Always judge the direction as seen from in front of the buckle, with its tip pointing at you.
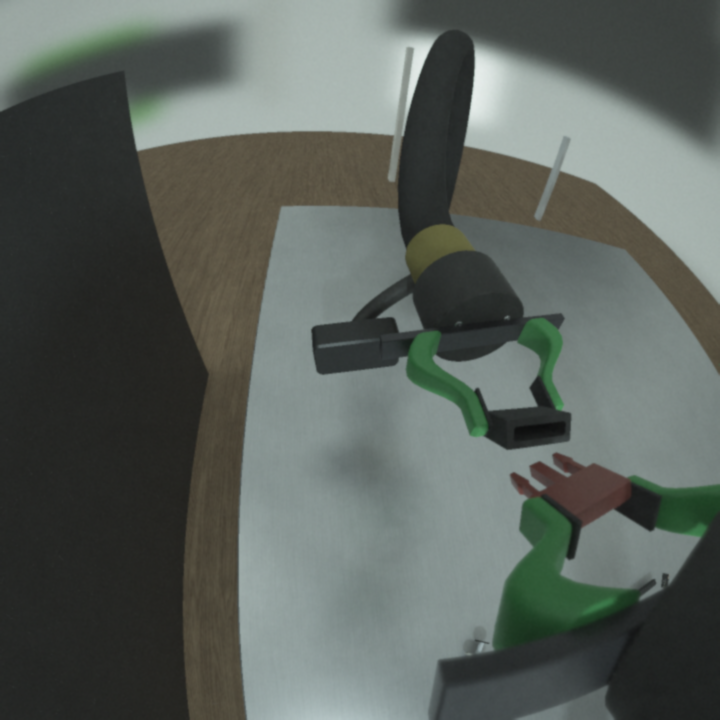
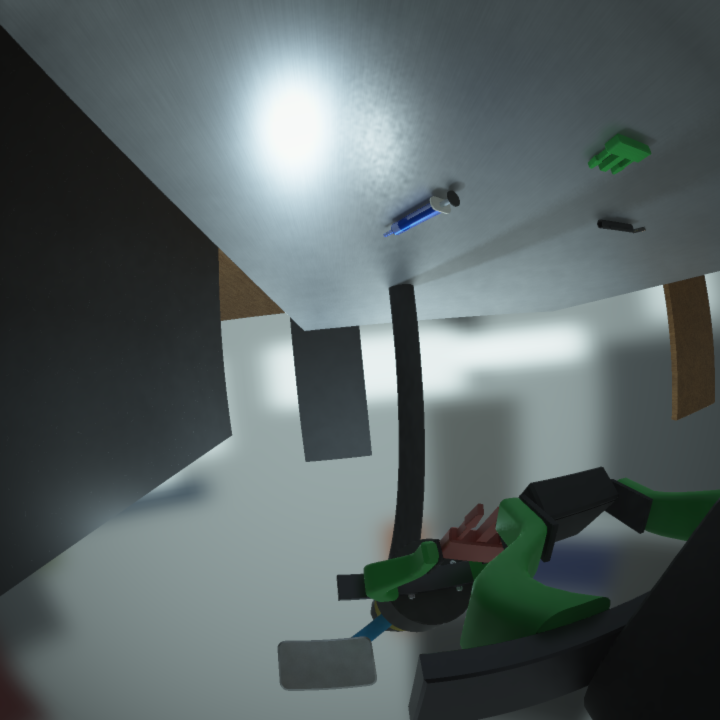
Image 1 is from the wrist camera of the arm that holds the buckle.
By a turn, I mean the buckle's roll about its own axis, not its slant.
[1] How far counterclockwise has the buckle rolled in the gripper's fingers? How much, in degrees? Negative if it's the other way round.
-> -17
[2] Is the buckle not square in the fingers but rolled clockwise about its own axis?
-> Yes
